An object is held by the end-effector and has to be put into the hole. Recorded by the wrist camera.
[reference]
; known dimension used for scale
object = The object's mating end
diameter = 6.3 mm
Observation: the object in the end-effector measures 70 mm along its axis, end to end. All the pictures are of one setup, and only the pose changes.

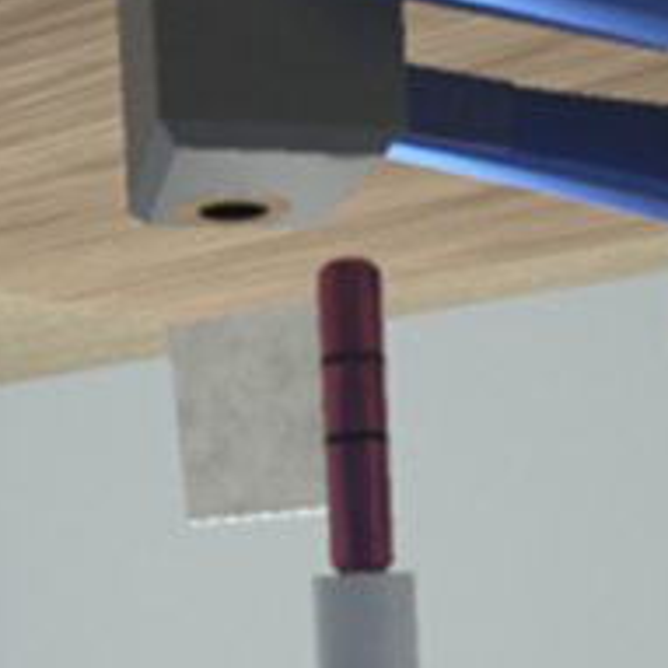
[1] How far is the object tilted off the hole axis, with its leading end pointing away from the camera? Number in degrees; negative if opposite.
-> 1.3
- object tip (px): [348, 263]
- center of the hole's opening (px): [233, 211]

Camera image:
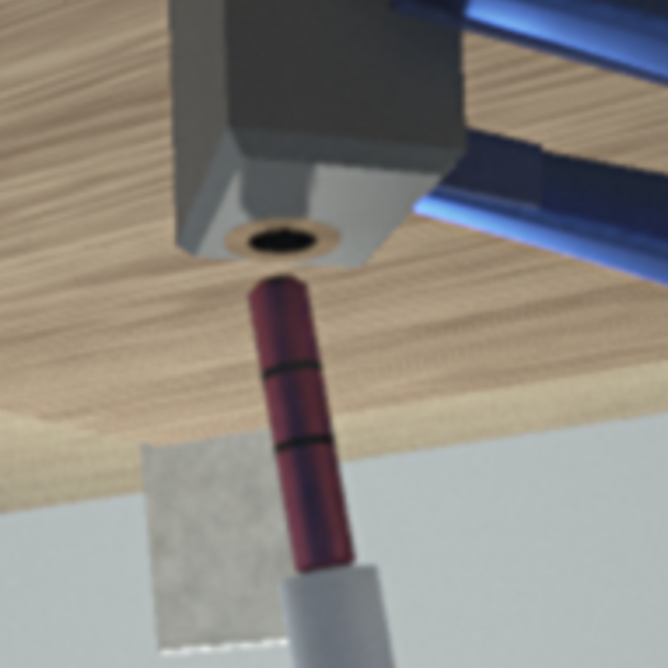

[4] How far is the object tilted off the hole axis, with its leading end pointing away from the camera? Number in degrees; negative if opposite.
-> 0.0
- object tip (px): [276, 282]
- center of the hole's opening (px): [282, 241]

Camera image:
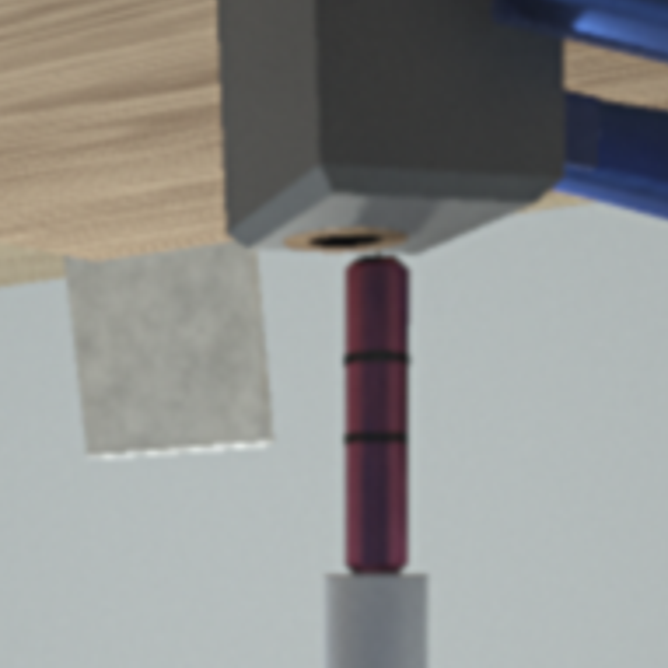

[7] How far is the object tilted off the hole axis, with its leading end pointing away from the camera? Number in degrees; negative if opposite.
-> 3.7
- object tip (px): [376, 260]
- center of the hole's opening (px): [345, 240]

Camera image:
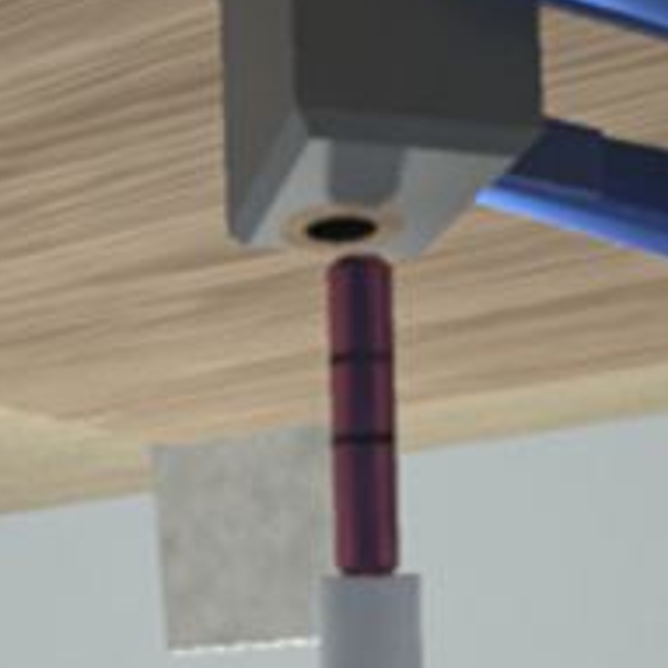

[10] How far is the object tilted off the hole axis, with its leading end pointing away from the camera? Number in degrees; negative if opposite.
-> -8.0
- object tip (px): [359, 258]
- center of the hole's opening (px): [341, 229]

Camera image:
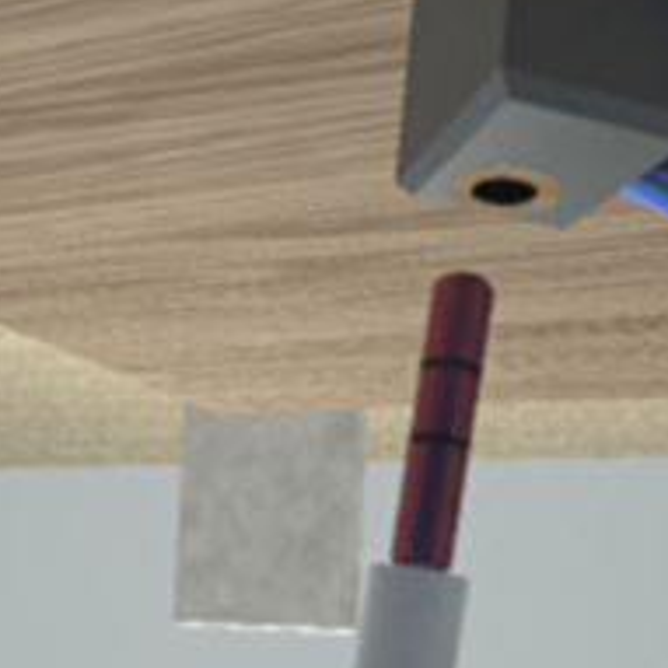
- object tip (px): [465, 279]
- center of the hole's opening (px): [504, 191]

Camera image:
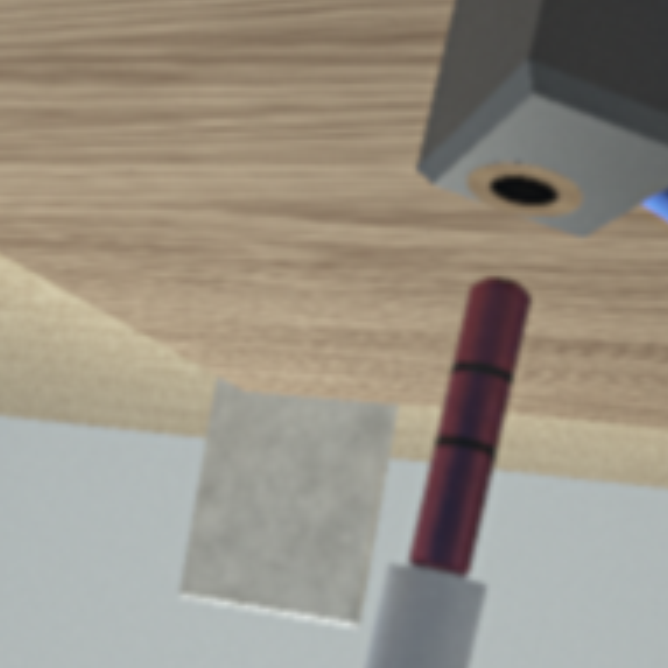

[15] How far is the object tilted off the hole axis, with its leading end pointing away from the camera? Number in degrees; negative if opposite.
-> -0.1
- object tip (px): [502, 285]
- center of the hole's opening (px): [524, 190]

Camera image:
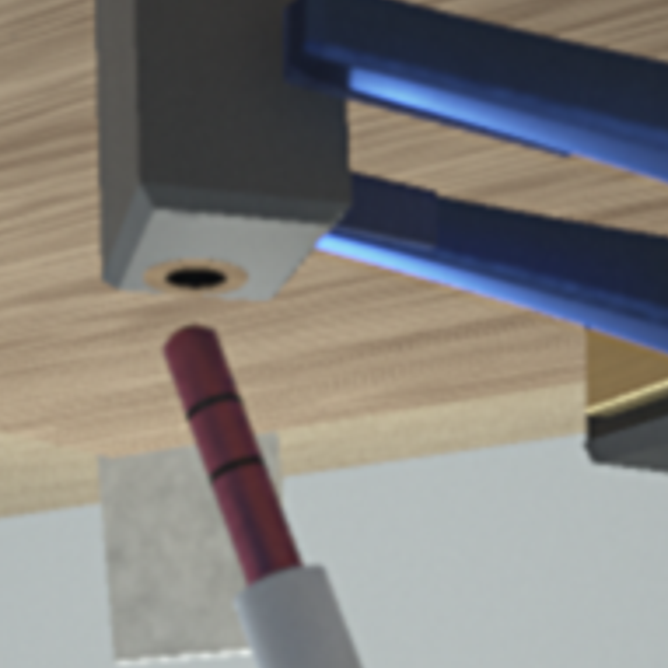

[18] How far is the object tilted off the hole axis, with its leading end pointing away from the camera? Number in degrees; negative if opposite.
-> 11.0
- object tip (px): [186, 335]
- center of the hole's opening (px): [195, 278]

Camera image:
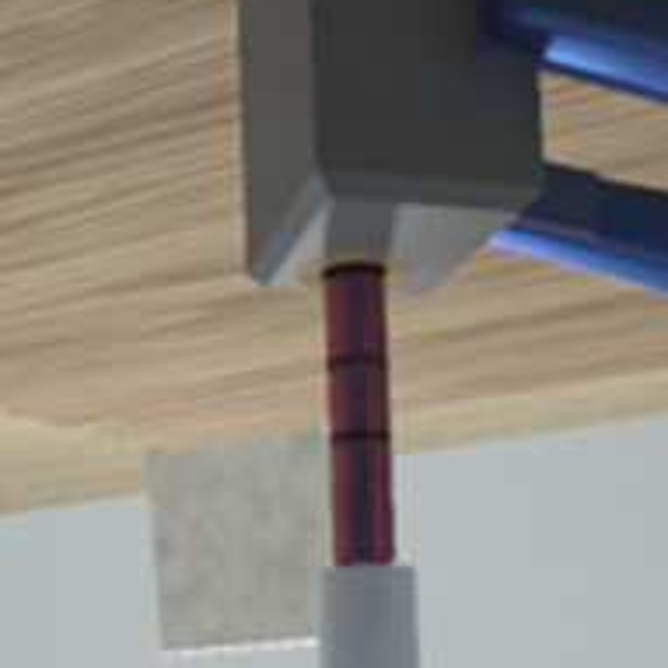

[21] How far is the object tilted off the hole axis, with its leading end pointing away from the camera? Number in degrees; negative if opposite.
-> 0.0
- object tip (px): [354, 274]
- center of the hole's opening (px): [354, 273]
